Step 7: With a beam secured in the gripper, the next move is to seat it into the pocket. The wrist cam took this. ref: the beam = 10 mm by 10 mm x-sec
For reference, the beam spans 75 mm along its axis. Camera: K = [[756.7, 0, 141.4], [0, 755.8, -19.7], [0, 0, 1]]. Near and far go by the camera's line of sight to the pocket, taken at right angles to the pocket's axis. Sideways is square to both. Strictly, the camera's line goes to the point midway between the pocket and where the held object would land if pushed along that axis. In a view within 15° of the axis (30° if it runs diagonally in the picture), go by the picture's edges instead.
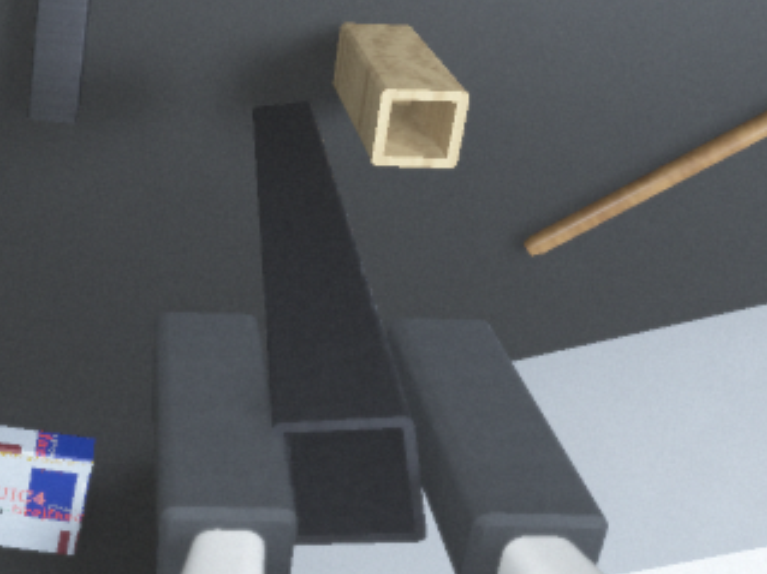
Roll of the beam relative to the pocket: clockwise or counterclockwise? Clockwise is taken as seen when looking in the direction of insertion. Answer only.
Counterclockwise
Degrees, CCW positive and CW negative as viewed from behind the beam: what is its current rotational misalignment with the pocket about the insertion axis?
11.5°
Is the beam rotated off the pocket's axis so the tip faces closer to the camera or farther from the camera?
Farther
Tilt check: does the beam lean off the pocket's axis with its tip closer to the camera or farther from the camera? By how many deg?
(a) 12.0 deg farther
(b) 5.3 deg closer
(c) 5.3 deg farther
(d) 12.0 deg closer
a
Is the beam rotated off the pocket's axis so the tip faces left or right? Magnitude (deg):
0.8 deg right
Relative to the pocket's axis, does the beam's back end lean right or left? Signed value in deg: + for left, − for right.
0.8
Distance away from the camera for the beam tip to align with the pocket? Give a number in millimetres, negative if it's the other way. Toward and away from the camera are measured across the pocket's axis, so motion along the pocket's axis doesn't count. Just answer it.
11
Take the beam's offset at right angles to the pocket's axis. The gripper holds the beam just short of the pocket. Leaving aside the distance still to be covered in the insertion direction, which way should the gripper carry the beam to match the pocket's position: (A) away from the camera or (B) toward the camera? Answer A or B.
A
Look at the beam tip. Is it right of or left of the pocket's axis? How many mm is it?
21 mm left
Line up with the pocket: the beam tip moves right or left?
Right
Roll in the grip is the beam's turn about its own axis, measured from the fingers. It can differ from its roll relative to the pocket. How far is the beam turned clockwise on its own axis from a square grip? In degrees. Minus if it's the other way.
-10.7
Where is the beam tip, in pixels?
(285,132)
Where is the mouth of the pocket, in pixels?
(419,129)
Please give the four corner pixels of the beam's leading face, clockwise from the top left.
(251,107), (311,100), (318,157), (259,163)
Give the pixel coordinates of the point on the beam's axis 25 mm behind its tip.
(296,194)
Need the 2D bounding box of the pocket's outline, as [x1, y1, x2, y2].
[383, 99, 457, 158]
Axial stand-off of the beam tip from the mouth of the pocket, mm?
1 mm
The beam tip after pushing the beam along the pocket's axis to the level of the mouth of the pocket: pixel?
(283,128)
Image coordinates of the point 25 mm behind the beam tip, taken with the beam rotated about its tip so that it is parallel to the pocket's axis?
(314,224)
